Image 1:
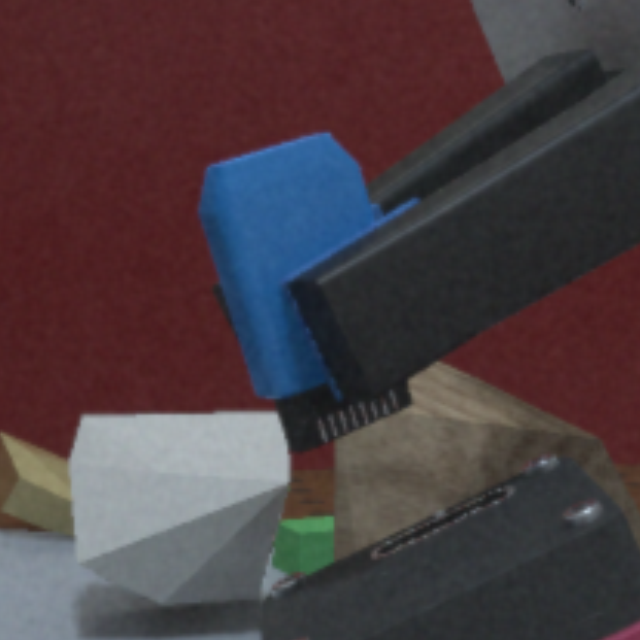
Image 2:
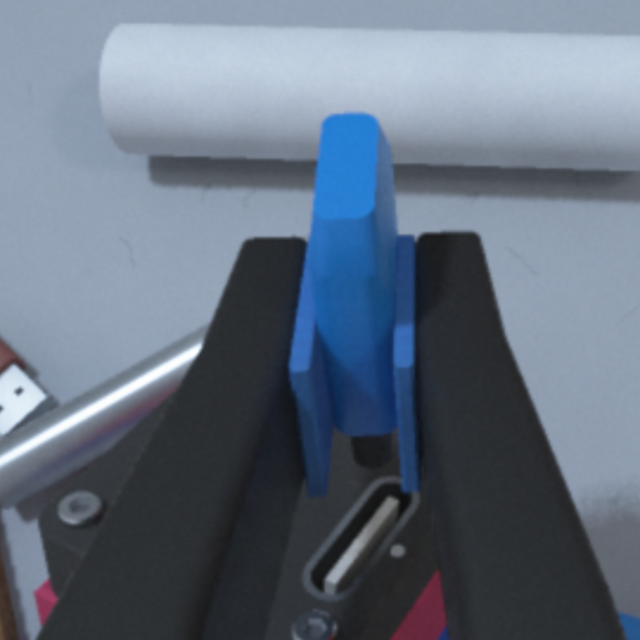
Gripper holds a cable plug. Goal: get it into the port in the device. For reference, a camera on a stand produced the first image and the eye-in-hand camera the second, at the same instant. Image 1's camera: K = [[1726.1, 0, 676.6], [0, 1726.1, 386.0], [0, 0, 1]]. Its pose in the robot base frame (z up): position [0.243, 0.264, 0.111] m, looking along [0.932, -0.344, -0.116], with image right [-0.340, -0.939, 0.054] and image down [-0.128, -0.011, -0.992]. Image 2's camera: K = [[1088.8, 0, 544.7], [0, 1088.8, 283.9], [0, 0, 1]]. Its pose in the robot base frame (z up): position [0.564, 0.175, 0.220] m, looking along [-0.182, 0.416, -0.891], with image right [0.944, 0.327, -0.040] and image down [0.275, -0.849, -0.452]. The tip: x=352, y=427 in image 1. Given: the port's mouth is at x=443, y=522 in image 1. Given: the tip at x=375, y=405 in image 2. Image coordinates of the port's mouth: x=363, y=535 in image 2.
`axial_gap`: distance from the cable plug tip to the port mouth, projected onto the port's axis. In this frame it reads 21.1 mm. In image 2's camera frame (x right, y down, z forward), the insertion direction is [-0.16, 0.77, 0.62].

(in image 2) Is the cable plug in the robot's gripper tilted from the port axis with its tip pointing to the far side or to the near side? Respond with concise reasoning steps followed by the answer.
Tip at x=375, y=405
30 mm back along its center line: x=358, y=257
If it were straight, that would be at x=389, y=244
The difference has a component of 14.1 px to the near side
At about 4.75 px/mm, that's 14.1 / 4.75 = 3.0 mm
Its rear end leans asin(3.0 / 30) = 6° that way, so its tip points to the far side
Final answer: Far side
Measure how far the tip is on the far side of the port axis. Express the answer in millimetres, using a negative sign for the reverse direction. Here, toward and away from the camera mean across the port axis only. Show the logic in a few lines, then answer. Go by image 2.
Image 2: tip at x=375, y=405, port at x=363, y=535
Image 1: tip at x=352, y=427, port at x=443, y=522
Let g be the gap along the axis, d the offset away from image 2's camera, and s the offset to the right in image 2
s ≈ 0.0 mm
In image 2 it looks 18.7 mm out along the axis: 0.61 g + 0.79 d = 18.7
In image 1 it looks 19.8 mm out along the axis: 0.97 g - 0.1 d + 0.2 s = 19.8
Solving: g = 21.2 mm, d = 7.3 mm
Final answer: 7.3
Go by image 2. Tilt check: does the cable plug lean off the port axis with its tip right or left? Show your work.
Tip at x=375, y=405
30 mm back along its center line: x=358, y=257
If it were straight, that would be at x=389, y=244
The difference has a component of 30.2 px left
At about 7.84 px/mm, that's 30.2 / 7.84 = 3.9 mm
Its rear end leans asin(3.9 / 30) = 7° that way, so its tip points right
Final answer: Right
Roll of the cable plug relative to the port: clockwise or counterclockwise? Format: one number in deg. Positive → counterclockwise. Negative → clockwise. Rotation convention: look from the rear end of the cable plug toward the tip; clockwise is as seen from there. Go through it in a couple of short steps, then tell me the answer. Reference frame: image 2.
Across its tip, its midline runs from x=355, y=406 to x=394, y=404
Matched to the port, that would run from x=358, y=398 to x=392, y=412
So it's rolled about 29° counterclockwise
Final answer: 29
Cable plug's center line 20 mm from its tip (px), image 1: x=316, y=308
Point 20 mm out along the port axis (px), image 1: x=391, y=413
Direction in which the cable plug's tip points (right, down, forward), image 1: [0.24, 0.94, 0.25]
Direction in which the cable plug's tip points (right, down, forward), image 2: [-0.04, 0.71, 0.71]
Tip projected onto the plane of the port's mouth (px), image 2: x=366, y=498
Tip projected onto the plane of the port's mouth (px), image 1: x=408, y=543
